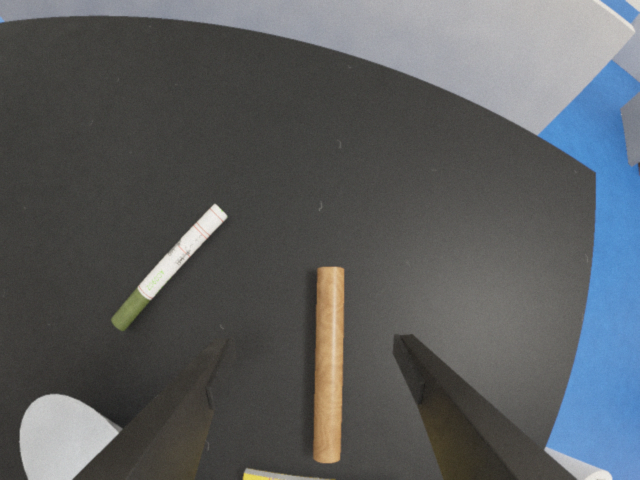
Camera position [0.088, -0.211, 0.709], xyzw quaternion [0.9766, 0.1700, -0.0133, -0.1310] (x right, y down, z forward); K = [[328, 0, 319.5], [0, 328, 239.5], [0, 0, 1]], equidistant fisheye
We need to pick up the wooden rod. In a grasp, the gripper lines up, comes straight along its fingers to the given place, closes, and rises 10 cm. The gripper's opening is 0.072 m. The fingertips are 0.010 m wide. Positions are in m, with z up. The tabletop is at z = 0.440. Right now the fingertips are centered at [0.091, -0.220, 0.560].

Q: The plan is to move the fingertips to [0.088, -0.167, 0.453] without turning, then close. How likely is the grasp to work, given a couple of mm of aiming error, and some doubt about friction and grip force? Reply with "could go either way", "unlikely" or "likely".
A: likely

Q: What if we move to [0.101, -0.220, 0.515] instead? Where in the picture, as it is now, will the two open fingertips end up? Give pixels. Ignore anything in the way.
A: [268, 348] and [390, 345]

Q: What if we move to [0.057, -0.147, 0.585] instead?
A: [216, 161] and [380, 157]

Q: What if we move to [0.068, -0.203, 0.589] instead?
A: [180, 287] and [368, 286]

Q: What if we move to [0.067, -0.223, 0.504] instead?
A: [220, 332] and [334, 332]

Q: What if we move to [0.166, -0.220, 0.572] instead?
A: [396, 406] and [534, 381]

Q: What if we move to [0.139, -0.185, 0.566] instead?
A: [362, 312] and [504, 301]

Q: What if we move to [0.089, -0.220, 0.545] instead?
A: [237, 343] and [382, 341]

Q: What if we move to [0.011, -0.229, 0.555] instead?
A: [102, 300] and [225, 305]
